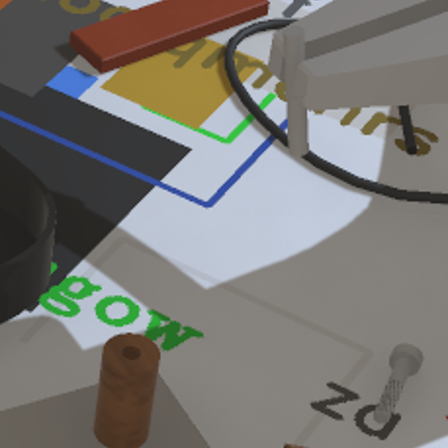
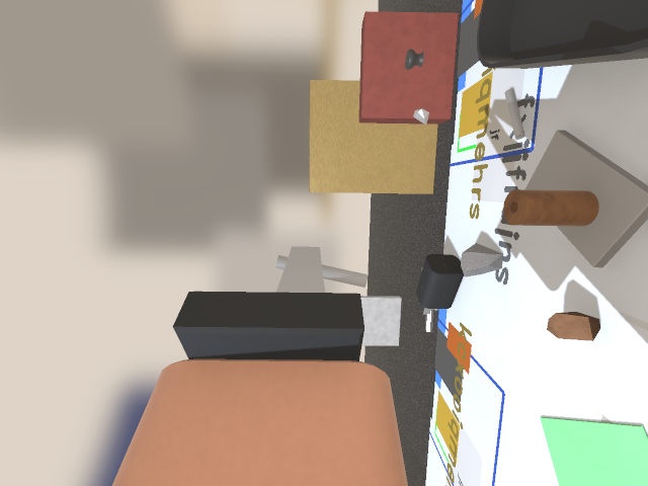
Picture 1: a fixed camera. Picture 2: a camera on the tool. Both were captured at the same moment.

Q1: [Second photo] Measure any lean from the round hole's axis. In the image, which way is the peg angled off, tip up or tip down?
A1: Tip down
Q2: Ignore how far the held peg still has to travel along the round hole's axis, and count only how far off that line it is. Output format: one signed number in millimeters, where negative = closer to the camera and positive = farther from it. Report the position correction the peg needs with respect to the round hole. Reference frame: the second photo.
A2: 19
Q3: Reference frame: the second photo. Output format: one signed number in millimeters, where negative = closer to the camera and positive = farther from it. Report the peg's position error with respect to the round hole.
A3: -19
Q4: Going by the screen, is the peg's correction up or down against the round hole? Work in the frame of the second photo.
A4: The correction is up on the screen.
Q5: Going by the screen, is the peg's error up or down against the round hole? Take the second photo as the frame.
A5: The error is down on the screen.
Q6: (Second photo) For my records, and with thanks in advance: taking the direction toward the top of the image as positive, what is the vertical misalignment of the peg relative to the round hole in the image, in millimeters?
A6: -31 mm
